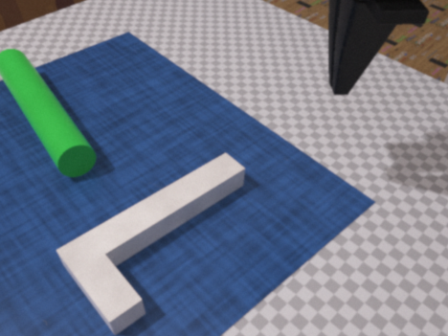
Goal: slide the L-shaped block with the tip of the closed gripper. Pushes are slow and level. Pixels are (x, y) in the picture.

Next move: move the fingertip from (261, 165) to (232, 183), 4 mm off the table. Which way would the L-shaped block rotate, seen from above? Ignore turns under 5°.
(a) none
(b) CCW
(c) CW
a
